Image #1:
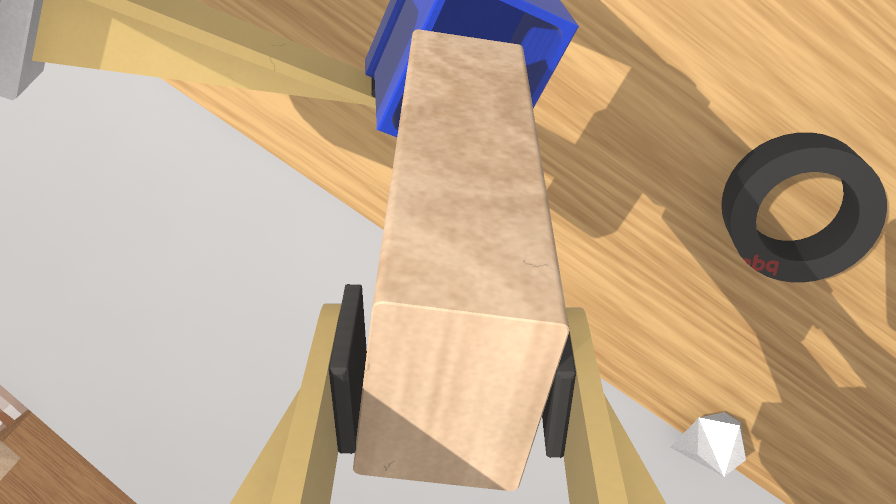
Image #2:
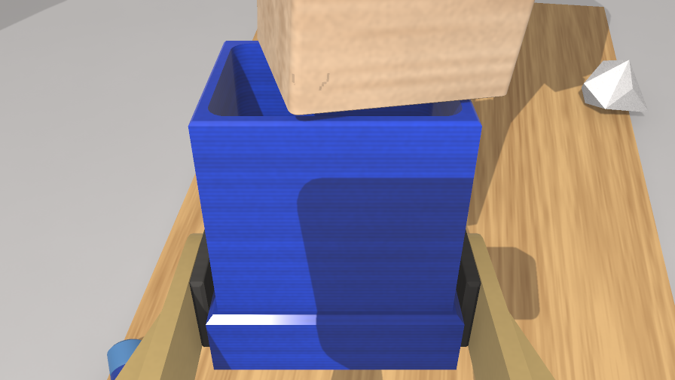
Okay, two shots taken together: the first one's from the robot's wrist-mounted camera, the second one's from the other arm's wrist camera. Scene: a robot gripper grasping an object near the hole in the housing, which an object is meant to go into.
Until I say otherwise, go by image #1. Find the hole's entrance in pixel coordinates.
(475, 80)
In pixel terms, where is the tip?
(457, 106)
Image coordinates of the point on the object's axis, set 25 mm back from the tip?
(456, 177)
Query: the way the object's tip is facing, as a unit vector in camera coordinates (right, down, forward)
[0.02, -0.59, 0.81]
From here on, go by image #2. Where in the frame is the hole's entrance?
(335, 75)
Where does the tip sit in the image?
(376, 64)
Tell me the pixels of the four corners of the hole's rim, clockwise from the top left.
(232, 43), (437, 43), (465, 116), (204, 116)
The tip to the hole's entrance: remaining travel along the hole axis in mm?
2.0 mm
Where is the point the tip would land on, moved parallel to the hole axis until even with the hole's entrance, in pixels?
(375, 80)
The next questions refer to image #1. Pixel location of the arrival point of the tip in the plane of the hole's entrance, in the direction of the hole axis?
(456, 101)
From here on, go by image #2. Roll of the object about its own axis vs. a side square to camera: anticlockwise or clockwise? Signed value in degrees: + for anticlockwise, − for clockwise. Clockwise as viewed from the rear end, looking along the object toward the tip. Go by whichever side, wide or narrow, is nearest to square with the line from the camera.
23
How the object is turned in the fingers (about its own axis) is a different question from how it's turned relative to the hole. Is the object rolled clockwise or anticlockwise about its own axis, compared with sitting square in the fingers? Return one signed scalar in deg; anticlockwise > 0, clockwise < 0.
-8
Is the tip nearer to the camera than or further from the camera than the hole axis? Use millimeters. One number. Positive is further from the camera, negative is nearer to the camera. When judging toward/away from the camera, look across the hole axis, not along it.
-1.3
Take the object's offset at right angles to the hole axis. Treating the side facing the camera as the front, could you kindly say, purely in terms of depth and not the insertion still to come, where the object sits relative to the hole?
In front of it
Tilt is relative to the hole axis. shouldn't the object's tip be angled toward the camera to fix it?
yes
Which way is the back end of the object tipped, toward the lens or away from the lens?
Toward the lens
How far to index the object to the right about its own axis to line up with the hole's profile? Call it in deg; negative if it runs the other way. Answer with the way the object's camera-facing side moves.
-17
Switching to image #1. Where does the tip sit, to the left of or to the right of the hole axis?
Left
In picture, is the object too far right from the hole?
No
